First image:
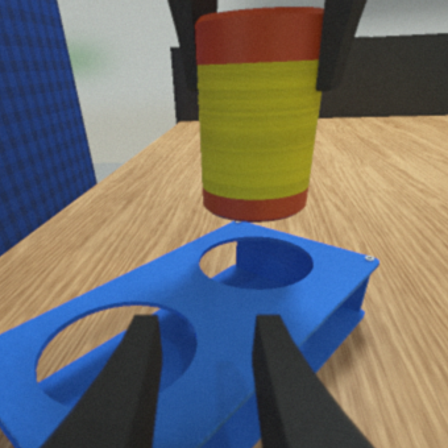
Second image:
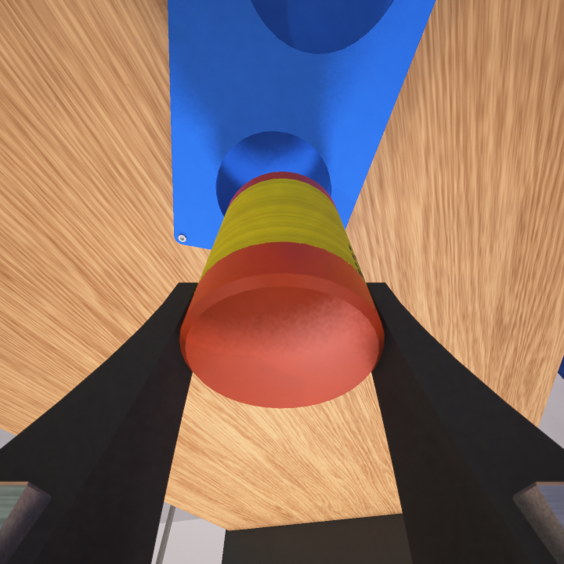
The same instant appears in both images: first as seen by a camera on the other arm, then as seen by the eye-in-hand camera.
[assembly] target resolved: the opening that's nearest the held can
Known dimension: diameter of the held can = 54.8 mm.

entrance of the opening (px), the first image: (255,259)
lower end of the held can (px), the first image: (253,204)
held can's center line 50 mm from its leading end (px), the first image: (258,95)
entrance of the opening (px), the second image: (273,195)
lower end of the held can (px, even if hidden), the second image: (282,228)
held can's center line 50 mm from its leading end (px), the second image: (282,293)
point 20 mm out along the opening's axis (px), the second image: (272,210)
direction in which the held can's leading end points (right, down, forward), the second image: [0.00, -0.61, 0.79]
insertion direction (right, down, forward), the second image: [0.00, -0.61, 0.79]
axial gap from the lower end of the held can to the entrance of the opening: 29.3 mm
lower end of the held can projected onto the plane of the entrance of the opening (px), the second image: (282,204)
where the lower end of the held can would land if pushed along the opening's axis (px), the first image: (251,254)
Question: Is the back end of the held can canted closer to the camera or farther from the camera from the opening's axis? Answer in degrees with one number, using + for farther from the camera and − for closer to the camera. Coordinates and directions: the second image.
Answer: 0
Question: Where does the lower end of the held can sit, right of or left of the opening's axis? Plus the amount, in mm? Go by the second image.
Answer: right, 4.9 mm
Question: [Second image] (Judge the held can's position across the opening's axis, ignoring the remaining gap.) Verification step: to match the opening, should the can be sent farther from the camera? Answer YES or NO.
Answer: NO
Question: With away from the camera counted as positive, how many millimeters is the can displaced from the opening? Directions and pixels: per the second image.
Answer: 5.1 mm
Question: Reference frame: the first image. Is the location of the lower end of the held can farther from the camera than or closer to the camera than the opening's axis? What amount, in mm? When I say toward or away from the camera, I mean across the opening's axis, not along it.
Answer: farther, 6.7 mm
